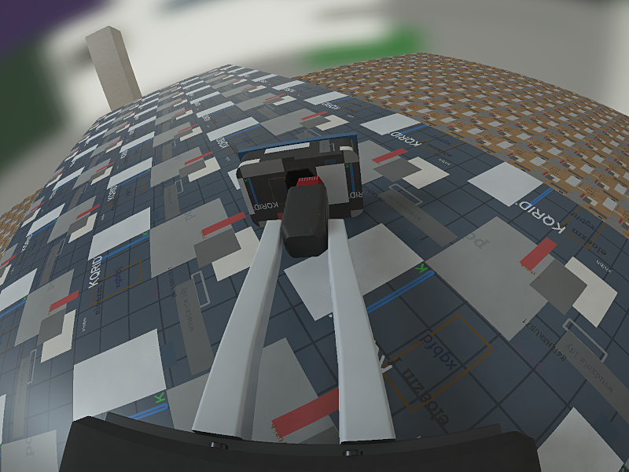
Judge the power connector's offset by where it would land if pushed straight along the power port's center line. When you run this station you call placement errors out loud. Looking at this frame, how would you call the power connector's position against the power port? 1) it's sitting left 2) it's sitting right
2
